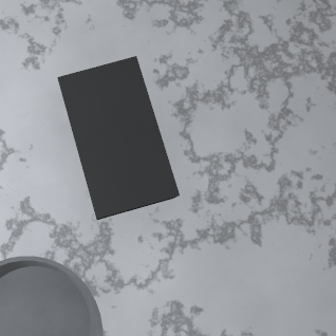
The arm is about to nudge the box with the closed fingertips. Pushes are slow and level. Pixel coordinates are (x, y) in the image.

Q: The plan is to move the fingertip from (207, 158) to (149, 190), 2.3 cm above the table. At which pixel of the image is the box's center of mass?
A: (116, 138)

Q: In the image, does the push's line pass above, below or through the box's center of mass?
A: Below it

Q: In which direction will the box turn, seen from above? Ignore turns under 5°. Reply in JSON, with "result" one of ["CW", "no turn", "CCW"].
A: {"result": "CW"}
